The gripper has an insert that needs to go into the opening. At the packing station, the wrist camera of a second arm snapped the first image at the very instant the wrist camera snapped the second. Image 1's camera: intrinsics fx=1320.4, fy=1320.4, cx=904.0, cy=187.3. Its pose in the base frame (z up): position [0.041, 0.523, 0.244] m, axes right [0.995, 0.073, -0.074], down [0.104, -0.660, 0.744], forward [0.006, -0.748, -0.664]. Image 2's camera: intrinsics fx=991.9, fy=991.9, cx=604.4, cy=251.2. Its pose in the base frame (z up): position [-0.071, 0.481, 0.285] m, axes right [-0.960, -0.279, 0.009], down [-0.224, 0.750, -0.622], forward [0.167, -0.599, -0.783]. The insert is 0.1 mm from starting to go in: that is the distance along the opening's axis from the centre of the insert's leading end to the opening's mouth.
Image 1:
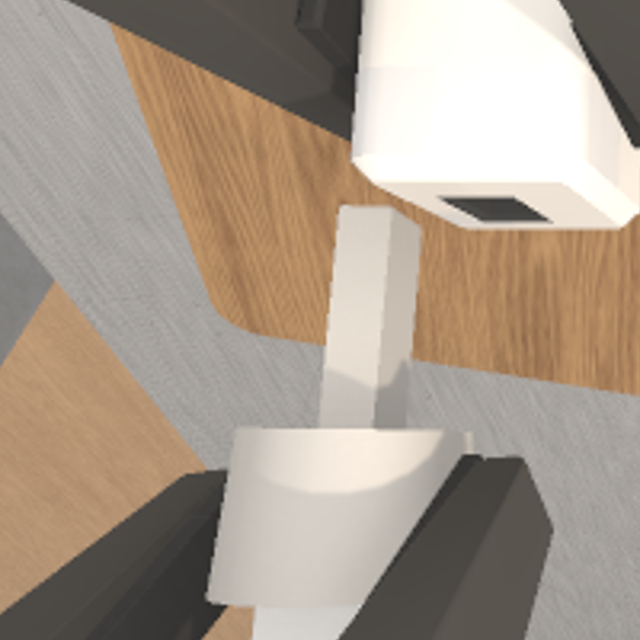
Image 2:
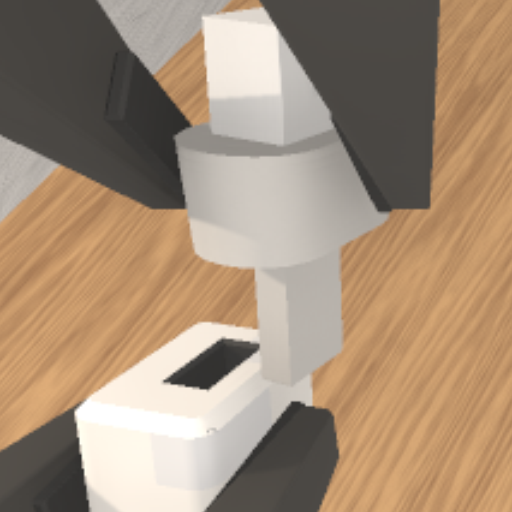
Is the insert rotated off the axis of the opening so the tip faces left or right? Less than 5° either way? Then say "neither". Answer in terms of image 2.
neither

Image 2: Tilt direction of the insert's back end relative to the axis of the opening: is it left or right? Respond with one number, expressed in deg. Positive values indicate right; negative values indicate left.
+0.7

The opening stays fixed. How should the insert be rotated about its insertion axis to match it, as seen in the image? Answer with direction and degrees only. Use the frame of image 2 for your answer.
counterclockwise 7.4 degrees

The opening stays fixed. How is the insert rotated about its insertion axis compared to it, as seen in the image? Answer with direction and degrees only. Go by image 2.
clockwise 7.4 degrees

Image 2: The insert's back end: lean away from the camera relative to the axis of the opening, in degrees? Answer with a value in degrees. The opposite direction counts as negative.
-0.4

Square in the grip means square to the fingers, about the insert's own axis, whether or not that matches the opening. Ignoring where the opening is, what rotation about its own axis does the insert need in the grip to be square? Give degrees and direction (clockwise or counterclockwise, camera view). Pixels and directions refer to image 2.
21.1° counterclockwise

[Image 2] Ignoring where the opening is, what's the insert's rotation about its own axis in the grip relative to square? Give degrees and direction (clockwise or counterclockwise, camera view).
21.1° clockwise
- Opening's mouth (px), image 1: (497, 210)
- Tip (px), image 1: (382, 216)
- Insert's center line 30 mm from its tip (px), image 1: (354, 528)
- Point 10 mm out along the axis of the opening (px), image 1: (491, 313)
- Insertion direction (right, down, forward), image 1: [0.00, -0.98, 0.19]
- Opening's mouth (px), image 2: (215, 362)
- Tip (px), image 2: (303, 365)
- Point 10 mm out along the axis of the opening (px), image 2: (209, 298)
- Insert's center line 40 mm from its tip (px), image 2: (290, 88)
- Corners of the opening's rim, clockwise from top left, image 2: (168, 380), (223, 340), (259, 345), (206, 387)
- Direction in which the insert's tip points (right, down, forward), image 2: [-0.07, 0.93, 0.35]
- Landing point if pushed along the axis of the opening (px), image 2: (303, 366)
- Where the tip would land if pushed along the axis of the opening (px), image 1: (382, 215)
